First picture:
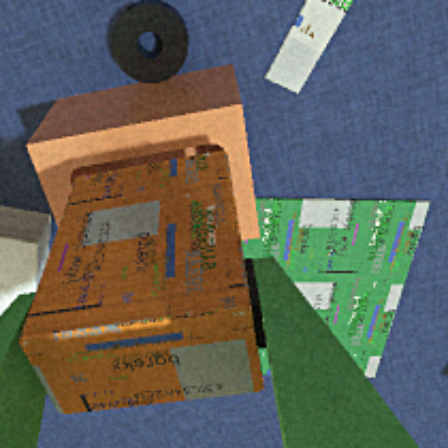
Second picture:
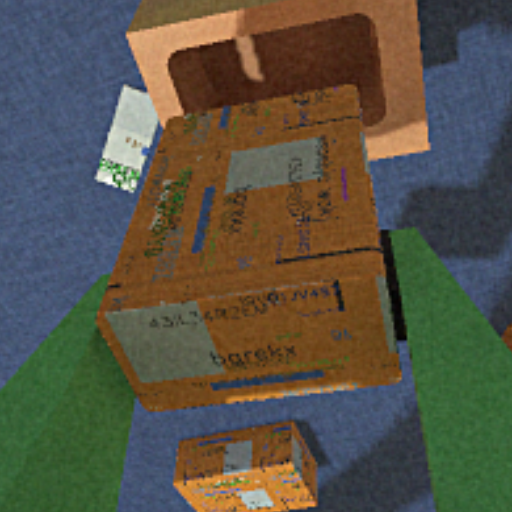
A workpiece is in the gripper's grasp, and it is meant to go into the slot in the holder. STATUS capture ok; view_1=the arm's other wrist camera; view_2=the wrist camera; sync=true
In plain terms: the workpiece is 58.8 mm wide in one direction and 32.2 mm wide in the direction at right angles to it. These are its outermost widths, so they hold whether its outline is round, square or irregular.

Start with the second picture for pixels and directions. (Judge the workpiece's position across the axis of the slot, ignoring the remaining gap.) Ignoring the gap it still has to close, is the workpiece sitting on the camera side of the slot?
No
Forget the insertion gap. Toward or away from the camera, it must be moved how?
Toward the camera
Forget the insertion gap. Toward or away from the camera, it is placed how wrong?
Too far away from the camera
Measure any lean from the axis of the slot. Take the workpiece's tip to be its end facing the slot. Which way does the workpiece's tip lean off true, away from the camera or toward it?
Away
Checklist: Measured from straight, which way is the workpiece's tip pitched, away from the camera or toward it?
The tip is pitched 3° away from the camera.
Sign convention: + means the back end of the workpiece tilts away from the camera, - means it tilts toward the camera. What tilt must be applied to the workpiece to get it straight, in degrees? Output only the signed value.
+3
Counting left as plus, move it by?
-2 mm
